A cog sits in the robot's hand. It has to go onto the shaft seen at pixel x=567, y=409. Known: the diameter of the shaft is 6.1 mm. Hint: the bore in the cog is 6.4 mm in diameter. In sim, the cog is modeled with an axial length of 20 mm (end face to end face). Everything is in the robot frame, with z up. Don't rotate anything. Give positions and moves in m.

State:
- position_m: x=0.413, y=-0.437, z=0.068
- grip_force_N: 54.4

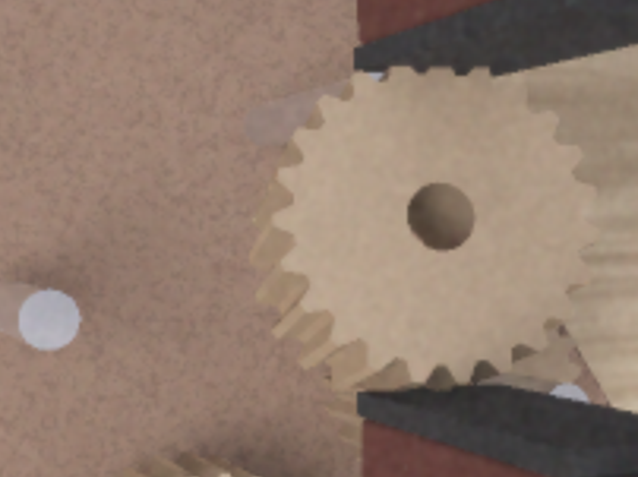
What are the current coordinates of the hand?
x=0.413, y=-0.437, z=0.068
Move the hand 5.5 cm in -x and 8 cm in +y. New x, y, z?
x=0.358, y=-0.357, z=0.068
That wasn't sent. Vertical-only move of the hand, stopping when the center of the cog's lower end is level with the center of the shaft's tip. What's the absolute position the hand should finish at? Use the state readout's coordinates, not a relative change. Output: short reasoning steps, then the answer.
Now at x=0.413, y=-0.437, z=0.068
Move by x=0.000, y=0.000, z=-0.011
x: 0.413 + 0.000 = 0.413
y: -0.437 + 0.000 = -0.437
z: 0.068 - 0.011 = 0.057
Final answer: x=0.413, y=-0.437, z=0.057
